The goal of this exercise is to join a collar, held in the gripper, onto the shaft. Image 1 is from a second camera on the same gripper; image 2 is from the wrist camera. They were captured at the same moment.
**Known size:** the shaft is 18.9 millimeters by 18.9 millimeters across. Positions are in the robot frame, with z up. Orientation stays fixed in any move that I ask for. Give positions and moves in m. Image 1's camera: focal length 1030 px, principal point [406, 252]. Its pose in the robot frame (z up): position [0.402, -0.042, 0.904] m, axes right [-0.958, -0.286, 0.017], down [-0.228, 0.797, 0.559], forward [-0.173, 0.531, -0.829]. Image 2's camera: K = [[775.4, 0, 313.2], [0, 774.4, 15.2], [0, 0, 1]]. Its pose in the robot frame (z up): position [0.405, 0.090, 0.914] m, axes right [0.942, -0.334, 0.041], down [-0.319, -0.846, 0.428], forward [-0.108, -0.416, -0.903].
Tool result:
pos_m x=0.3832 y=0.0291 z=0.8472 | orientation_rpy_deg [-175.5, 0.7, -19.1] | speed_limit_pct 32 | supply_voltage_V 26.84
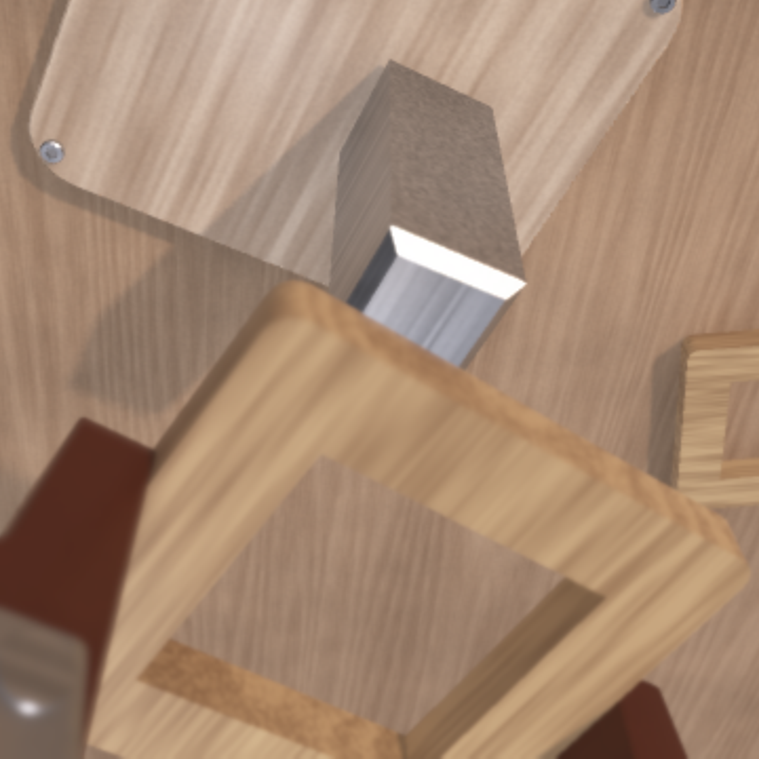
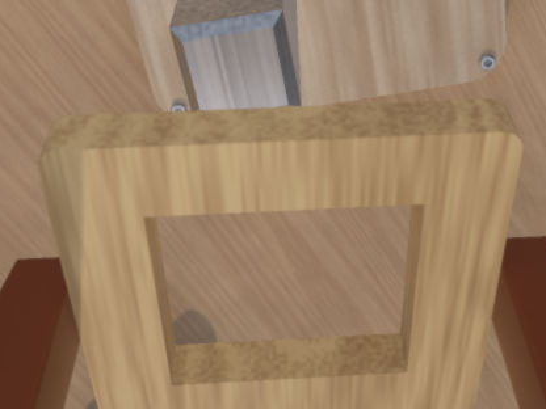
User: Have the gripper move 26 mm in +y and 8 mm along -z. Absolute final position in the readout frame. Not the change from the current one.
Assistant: x=0.3832 y=0.0551 z=0.8392
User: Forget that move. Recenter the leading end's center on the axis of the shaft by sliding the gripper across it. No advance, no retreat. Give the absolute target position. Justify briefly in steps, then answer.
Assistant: Now at x=0.3832 y=0.0291 z=0.8472
Move by x=-0.0074 y=0.0026 z=0.0000
x: 0.3832 - 0.0074 = 0.3758
y: 0.0291 + 0.0026 = 0.0317
z: 0.8472 + 0.0000 = 0.8472
Final answer: x=0.3758 y=0.0317 z=0.8472
